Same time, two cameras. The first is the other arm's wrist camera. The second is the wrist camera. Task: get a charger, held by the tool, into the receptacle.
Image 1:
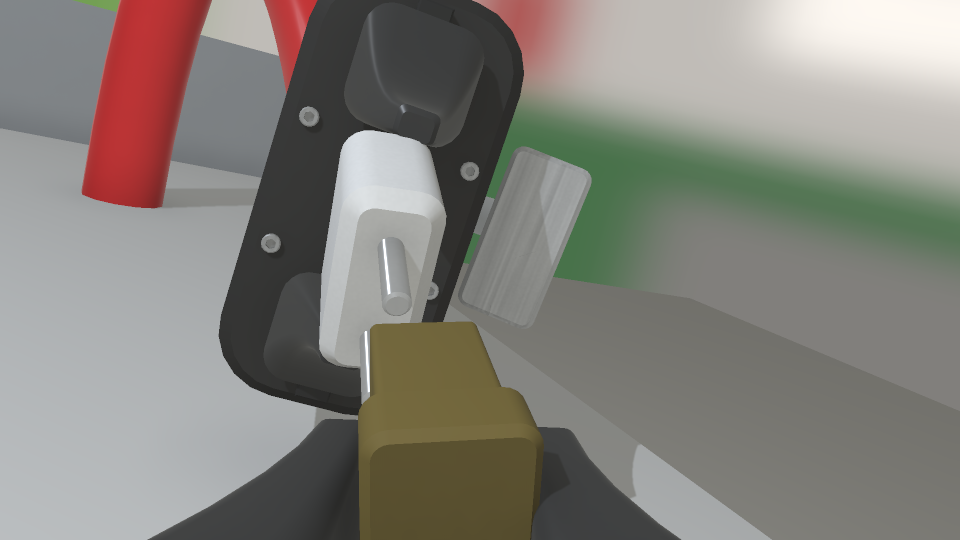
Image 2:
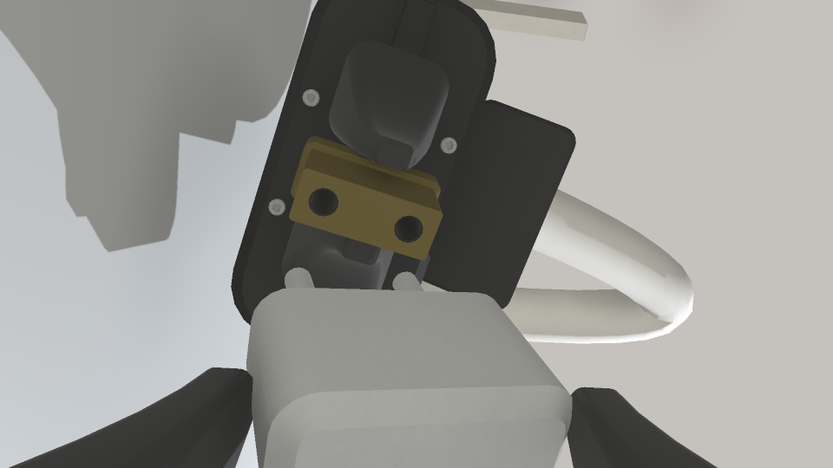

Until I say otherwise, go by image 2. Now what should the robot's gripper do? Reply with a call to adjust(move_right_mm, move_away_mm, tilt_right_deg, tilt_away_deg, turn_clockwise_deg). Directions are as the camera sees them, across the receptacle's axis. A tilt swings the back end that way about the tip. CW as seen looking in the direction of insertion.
adjust(2.6, -2.2, -13, -5, 9)

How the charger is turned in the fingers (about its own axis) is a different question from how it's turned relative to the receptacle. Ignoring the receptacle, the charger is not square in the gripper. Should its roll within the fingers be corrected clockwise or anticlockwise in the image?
Anticlockwise

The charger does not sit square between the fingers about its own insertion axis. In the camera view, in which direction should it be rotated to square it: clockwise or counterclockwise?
Counterclockwise
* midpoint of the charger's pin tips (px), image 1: (385, 356)
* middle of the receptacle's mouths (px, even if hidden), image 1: (421, 444)
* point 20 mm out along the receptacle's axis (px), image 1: (408, 368)
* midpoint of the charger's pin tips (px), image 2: (352, 279)
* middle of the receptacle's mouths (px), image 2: (366, 215)
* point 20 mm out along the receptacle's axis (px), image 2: (367, 251)
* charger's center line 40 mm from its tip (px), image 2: (423, 438)
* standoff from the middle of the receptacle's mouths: 27.8 mm
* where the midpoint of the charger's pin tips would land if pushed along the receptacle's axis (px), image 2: (354, 225)
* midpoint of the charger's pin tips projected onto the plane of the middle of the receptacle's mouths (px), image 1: (397, 459)
